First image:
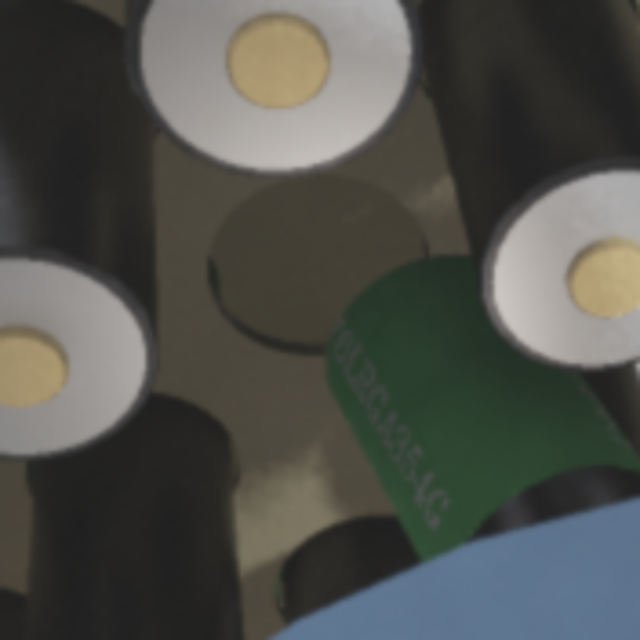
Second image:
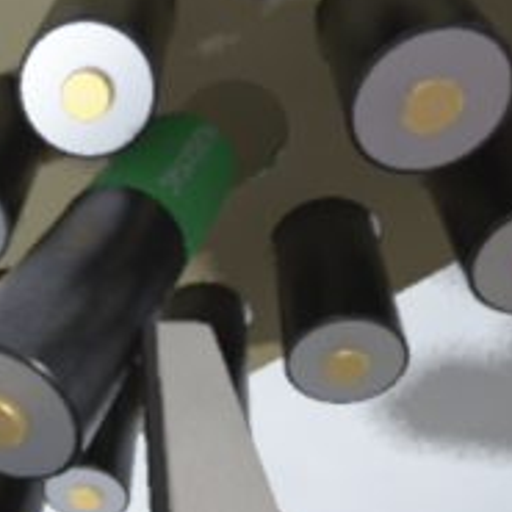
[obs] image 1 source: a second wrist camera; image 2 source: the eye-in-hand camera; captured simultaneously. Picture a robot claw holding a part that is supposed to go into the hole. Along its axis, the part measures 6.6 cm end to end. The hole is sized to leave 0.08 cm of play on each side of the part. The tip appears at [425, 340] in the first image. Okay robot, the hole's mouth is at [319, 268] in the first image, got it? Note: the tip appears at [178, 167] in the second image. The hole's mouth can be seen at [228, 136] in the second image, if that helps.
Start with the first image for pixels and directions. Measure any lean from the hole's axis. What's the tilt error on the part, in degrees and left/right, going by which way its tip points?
14° left

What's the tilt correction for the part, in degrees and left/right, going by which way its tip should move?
14° right
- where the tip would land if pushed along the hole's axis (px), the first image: [408, 256]
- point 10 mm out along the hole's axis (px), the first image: [329, 335]
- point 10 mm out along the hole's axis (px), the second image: [228, 162]
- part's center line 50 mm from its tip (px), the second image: [57, 335]
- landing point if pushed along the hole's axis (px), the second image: [181, 134]
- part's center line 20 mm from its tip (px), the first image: [518, 490]
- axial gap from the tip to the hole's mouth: 12.7 mm
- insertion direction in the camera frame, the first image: [-0.21, -0.61, 0.77]
